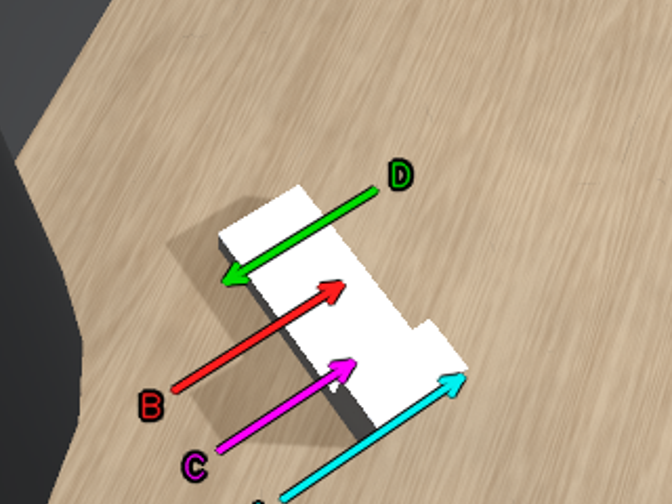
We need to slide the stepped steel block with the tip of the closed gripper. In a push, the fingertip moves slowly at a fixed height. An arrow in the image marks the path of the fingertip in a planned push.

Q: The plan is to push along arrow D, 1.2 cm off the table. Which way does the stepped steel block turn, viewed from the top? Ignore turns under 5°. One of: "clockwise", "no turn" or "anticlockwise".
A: anticlockwise
